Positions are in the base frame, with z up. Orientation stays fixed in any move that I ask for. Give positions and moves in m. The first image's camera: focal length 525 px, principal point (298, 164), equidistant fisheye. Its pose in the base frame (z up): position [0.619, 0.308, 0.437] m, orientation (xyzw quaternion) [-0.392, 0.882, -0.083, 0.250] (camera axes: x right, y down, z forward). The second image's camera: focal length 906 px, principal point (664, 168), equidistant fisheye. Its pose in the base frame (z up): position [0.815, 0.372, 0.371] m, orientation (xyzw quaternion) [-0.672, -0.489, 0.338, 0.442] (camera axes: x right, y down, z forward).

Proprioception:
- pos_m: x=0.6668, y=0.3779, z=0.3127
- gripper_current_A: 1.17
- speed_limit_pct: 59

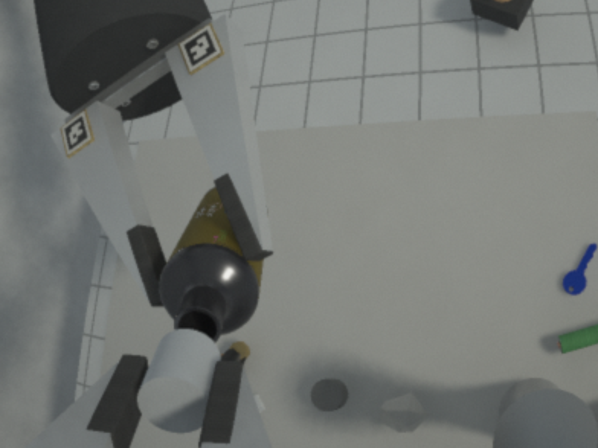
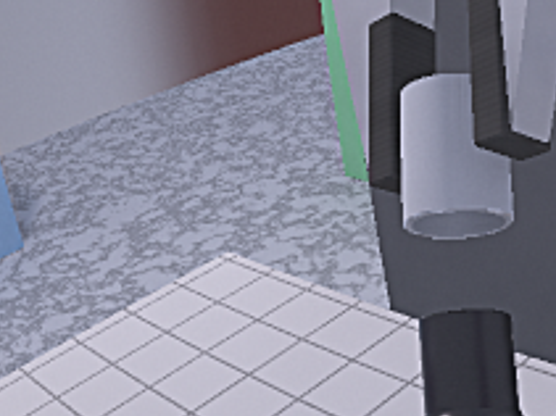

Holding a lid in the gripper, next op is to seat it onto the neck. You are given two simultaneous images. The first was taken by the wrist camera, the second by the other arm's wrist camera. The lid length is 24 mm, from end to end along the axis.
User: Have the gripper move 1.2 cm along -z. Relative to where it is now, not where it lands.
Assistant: x=0.0000, y=0.0000, z=-0.0120

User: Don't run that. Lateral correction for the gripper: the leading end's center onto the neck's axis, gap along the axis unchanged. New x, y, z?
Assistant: x=0.6668, y=0.3779, z=0.3127
